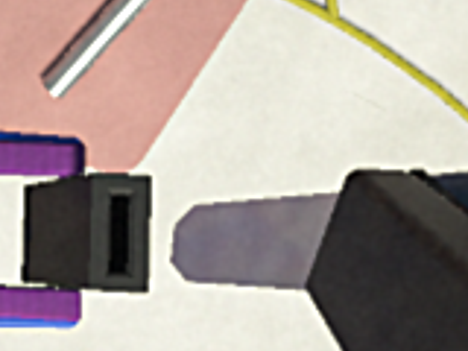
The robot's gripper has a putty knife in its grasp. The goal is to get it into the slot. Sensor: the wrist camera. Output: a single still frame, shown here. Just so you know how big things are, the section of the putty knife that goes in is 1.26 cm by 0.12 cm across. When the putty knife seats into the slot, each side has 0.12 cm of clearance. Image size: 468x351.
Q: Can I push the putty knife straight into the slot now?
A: Not yet. Twist the putty knife 5° anticlockwise, as seen from its back end. Move the putty knife 2.1 mm toward the top of the picture and 1.2 mm further from the camera. Then guide it straight in.
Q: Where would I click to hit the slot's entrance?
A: (120, 232)
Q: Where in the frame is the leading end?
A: (173, 243)
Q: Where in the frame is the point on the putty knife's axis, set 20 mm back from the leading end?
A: (228, 243)
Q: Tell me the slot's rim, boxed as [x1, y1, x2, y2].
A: [110, 192, 131, 272]
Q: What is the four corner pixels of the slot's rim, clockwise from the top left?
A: (112, 192), (131, 193), (129, 272), (110, 271)
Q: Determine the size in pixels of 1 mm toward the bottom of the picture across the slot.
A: 5.3
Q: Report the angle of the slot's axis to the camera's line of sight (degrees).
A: 21
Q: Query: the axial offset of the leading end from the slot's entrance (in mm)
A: 25.6
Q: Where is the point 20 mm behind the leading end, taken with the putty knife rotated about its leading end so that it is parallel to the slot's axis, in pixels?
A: (231, 243)
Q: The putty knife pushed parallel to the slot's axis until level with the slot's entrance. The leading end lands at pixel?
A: (115, 244)
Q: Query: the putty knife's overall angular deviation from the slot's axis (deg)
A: 1
